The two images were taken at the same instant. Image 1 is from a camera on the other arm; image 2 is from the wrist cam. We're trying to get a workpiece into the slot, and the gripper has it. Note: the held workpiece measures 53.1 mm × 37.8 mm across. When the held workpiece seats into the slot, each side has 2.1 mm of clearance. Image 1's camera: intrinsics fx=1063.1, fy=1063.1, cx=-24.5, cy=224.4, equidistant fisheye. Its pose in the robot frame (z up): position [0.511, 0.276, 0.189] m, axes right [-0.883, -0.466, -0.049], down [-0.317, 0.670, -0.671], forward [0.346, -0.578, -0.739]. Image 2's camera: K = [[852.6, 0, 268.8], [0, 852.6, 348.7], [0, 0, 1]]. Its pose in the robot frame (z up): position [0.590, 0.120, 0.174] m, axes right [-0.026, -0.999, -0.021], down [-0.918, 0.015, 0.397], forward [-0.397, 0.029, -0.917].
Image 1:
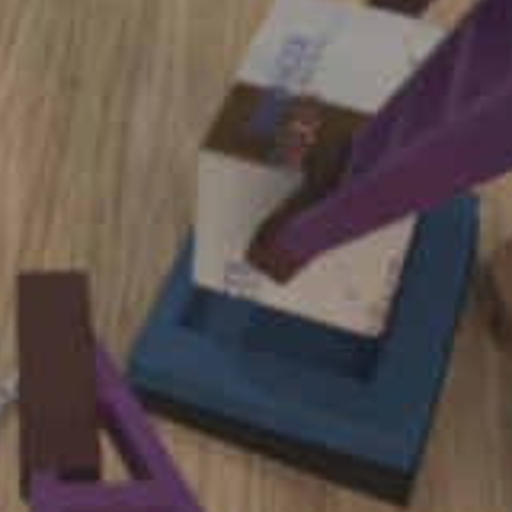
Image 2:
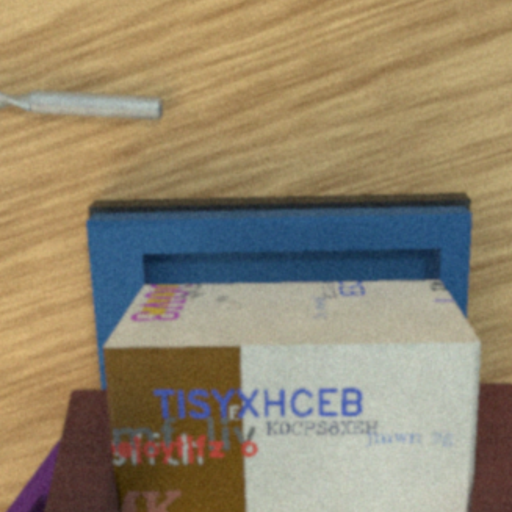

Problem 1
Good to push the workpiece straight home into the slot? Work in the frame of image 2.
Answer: Yes. It's lined up and straight, so guide it straight in.
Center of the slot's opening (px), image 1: (310, 255)
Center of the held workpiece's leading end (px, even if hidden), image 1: (320, 219)
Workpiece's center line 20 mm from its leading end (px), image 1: (331, 147)
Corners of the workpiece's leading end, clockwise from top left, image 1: (273, 122), (426, 162), (375, 336), (198, 283)
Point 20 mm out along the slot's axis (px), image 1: (320, 188)
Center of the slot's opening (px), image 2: (292, 354)
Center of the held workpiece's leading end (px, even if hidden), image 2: (292, 379)
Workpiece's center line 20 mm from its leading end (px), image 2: (292, 422)
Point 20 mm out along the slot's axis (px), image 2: (292, 391)
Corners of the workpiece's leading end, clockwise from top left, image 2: (149, 288), (434, 284), (427, 465), (162, 467)
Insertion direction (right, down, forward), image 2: [0.02, -0.32, 0.95]
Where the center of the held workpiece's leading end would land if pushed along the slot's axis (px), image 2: (292, 359)
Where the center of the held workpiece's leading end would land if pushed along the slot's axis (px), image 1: (315, 256)
